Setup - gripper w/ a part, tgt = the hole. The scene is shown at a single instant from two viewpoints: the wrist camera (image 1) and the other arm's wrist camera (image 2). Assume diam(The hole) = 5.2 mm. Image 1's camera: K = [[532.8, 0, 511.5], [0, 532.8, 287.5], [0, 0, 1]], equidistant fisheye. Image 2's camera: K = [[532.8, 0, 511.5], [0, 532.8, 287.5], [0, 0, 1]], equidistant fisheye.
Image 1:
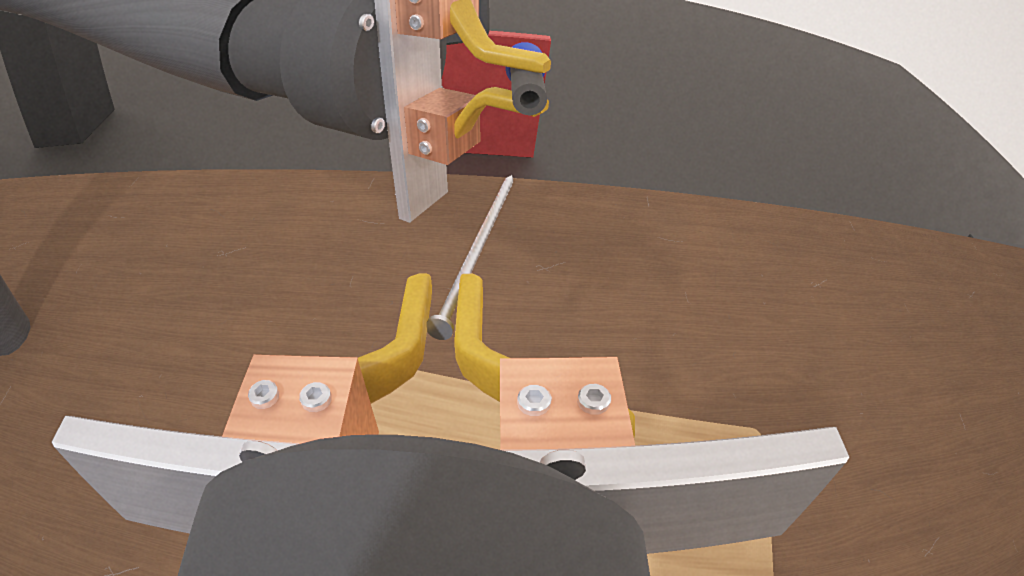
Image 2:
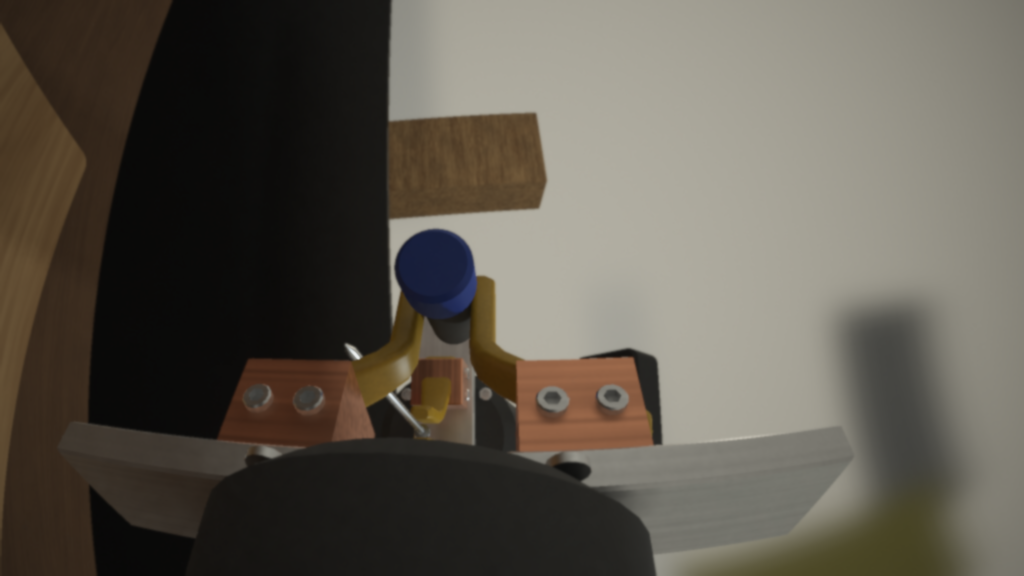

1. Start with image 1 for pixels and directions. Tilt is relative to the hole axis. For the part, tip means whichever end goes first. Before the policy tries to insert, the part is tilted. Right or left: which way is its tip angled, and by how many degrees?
Right, 11.8 degrees
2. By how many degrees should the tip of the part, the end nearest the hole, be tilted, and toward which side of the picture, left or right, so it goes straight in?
11.8° to the left
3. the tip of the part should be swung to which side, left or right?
left
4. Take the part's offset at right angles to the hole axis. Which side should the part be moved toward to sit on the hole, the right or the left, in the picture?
right
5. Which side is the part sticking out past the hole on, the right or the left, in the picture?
left
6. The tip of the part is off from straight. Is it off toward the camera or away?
away
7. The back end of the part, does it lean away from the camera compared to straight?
No
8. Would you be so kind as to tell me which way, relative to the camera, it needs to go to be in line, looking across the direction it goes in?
Toward the camera
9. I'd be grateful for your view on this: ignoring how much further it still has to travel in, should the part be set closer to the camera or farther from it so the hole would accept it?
closer
